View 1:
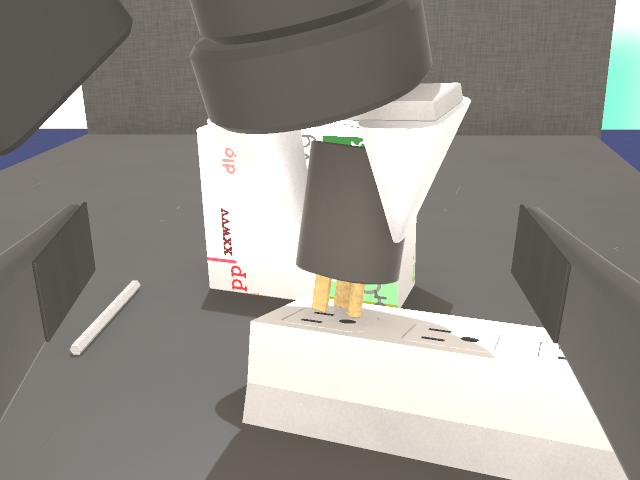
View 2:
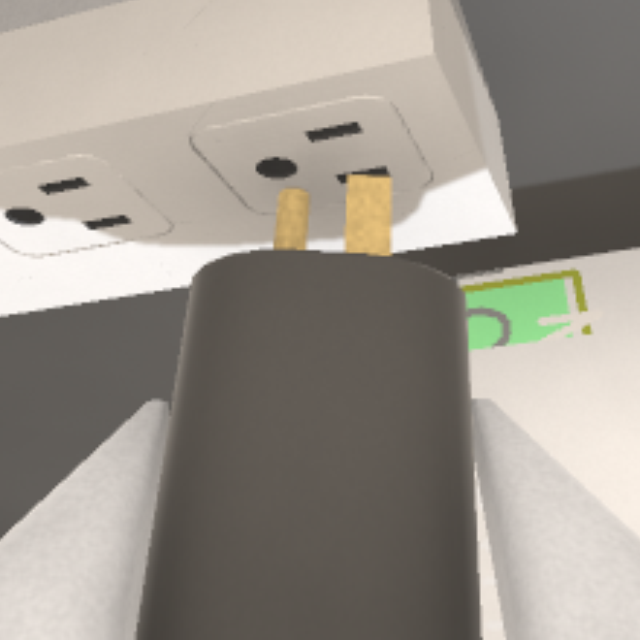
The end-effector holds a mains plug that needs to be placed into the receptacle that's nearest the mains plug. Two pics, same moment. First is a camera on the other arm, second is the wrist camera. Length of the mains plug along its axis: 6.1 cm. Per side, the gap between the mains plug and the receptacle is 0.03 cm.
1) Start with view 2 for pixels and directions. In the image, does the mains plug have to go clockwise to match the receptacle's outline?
No.
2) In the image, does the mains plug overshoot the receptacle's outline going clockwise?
Yes.
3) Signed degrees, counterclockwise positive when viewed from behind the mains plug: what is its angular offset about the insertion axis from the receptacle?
-20
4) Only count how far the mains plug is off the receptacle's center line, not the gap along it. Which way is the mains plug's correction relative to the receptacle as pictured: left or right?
Left
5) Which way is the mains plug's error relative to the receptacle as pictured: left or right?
Right
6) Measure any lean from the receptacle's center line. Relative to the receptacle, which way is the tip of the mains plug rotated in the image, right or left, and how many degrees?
Right, 4 degrees
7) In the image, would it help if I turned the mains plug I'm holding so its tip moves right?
No
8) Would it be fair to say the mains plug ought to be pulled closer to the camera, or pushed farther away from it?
pulled
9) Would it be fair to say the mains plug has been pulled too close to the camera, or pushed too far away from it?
pushed
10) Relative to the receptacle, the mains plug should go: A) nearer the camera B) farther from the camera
A
